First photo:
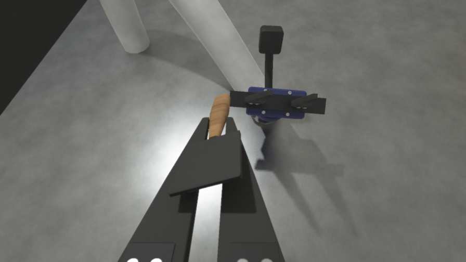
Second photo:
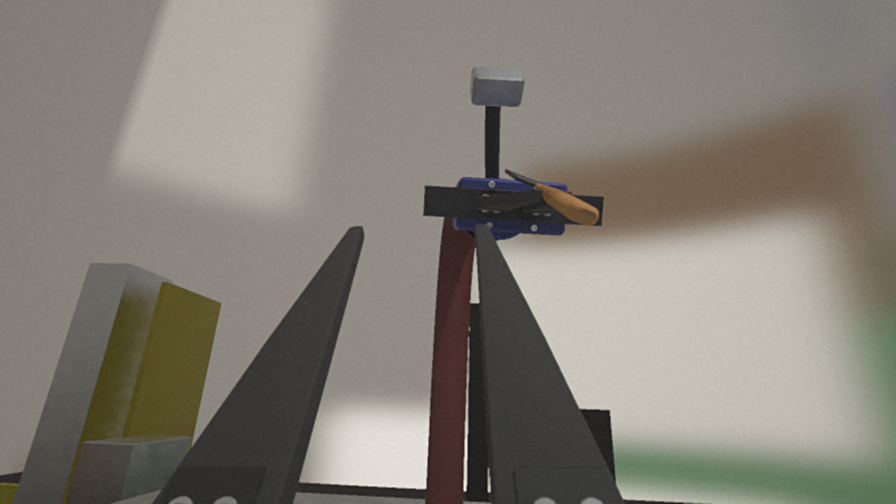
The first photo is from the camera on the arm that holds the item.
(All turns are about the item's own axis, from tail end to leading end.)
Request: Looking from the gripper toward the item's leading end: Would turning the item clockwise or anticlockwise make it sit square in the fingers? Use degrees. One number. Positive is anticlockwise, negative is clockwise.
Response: -17

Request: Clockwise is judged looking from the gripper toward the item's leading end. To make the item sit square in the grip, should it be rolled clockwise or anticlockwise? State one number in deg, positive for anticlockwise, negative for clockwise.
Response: -17

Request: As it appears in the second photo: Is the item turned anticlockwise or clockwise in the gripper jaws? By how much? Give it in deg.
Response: 17° clockwise

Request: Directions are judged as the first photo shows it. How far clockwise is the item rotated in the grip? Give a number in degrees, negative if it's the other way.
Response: -17
